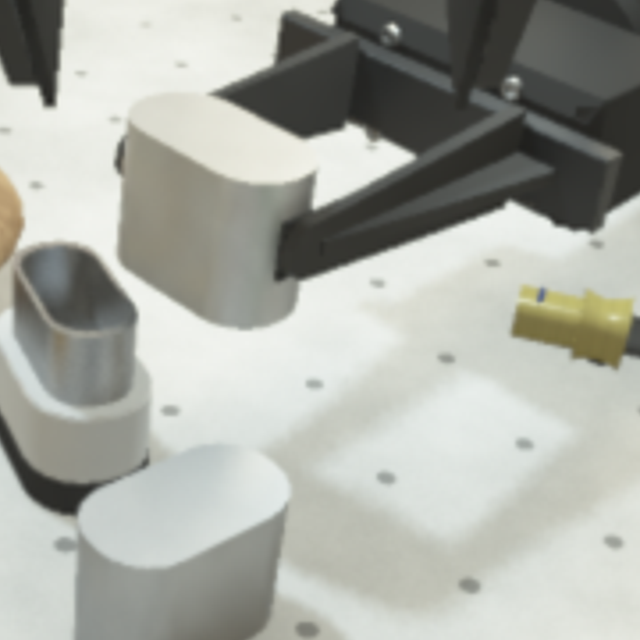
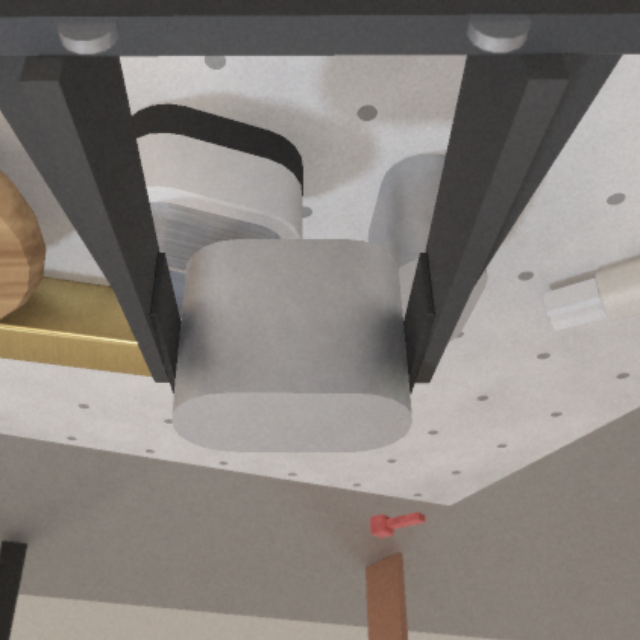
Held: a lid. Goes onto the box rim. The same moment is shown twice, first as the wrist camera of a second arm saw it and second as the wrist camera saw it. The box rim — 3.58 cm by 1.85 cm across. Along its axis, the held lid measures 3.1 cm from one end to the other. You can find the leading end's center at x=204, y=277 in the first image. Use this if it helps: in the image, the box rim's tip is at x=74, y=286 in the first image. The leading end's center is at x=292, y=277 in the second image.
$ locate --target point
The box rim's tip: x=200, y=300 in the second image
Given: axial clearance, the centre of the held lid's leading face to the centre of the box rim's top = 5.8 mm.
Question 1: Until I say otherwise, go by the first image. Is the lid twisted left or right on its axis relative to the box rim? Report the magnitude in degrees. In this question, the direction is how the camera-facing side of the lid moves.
Right, 20°
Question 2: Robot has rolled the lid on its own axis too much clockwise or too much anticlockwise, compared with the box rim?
anticlockwise
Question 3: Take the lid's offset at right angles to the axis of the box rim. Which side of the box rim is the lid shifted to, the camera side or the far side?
The camera side, 2.4 mm.
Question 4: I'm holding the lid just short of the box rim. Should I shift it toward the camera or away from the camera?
I should shift it away from the camera.
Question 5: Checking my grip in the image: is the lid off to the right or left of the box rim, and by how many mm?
Right, 25.3 mm
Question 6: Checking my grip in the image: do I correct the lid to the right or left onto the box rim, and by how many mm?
Left, 25.3 mm
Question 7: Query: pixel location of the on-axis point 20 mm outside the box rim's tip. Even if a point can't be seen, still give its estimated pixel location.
x=77, y=198
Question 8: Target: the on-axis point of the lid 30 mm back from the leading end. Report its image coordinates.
x=220, y=139
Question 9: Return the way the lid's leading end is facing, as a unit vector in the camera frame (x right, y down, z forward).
[-0.11, 0.92, 0.38]
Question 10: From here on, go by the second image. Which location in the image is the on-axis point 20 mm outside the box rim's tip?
x=193, y=383
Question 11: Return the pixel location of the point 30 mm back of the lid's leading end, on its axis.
x=291, y=420
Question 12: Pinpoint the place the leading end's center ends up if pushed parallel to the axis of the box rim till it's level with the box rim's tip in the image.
x=292, y=252
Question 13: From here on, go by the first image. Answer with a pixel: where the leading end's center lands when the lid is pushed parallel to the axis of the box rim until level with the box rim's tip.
x=202, y=302
